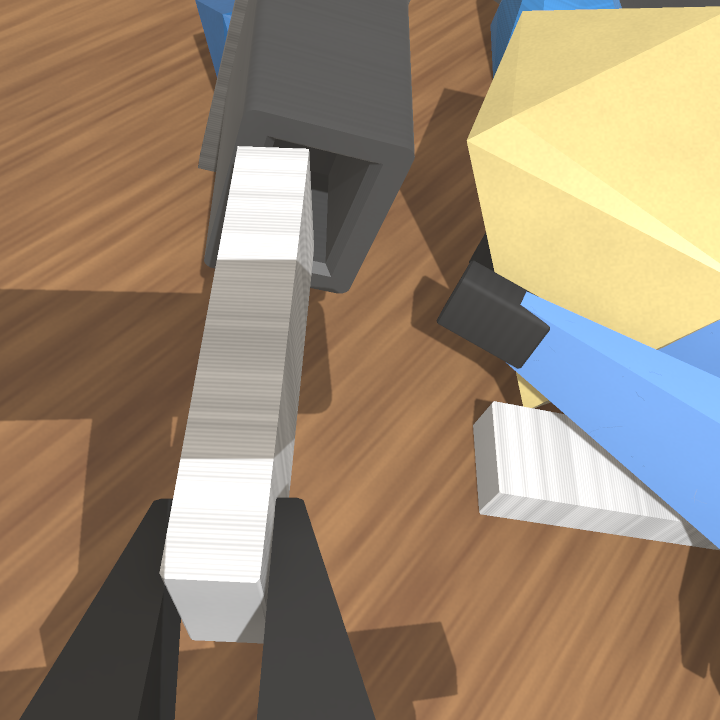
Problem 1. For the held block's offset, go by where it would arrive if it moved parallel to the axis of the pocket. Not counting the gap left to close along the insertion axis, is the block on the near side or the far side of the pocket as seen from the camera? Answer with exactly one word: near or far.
near
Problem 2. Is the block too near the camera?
Yes
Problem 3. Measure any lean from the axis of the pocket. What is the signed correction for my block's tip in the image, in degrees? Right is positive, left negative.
-2°
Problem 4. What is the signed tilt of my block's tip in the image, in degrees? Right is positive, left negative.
2°
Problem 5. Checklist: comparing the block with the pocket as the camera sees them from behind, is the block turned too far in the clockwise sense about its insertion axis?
No
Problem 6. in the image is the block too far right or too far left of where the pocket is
too far left
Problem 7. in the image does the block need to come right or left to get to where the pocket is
right
